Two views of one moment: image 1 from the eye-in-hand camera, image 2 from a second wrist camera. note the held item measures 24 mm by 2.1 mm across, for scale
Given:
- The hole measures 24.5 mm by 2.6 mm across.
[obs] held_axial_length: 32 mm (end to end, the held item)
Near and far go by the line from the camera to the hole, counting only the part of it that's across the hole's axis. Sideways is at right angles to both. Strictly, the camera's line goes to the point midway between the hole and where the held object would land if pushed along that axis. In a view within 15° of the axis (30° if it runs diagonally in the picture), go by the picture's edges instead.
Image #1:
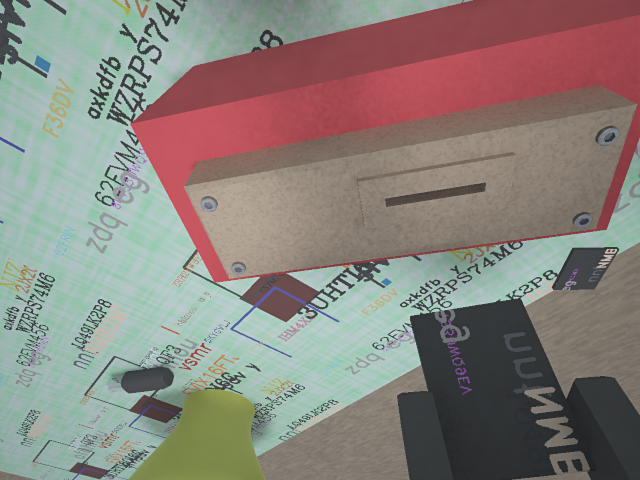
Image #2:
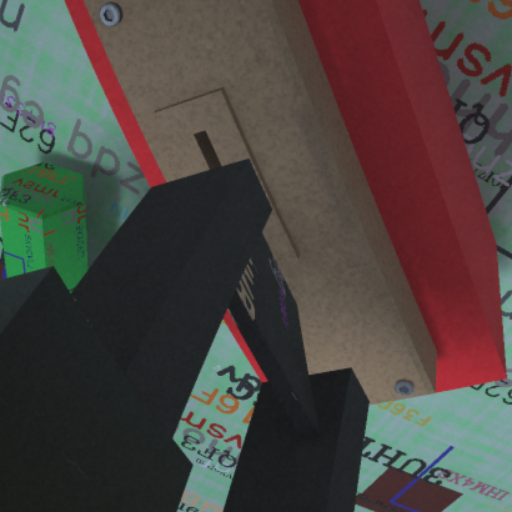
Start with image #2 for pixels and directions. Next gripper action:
Tilt the held item's rear end 9° to the left and 16° further from the camera, pivoting on its leading end. Shift the held item 9 mm to the left and 12 mm further from the camera. Then slide it straight in.
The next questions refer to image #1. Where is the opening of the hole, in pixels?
(434, 195)
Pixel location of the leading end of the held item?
(463, 308)
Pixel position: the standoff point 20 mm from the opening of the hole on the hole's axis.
(456, 245)
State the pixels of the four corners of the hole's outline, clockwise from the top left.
(385, 198), (486, 182), (485, 191), (385, 207)
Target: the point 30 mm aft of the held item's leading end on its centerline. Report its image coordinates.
(517, 465)
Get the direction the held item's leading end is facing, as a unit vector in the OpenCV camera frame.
[-0.09, -0.83, 0.55]
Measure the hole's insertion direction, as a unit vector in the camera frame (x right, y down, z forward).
[0.03, -0.63, 0.78]
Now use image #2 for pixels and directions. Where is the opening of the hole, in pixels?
(226, 189)
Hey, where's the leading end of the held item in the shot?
(259, 242)
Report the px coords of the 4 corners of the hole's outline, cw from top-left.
(193, 134), (205, 130), (258, 241), (246, 243)
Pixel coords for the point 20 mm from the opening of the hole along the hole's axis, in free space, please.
(191, 248)
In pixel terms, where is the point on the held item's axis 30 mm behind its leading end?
(266, 352)
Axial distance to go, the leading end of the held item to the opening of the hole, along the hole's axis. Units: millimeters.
25 mm
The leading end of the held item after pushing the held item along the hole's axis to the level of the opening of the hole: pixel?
(294, 167)
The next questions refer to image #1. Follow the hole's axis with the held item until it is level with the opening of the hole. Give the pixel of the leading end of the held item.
(437, 239)
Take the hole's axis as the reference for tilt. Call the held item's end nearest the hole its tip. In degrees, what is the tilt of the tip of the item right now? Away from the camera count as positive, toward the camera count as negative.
-19°
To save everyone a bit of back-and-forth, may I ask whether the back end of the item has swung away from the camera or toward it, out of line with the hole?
Away
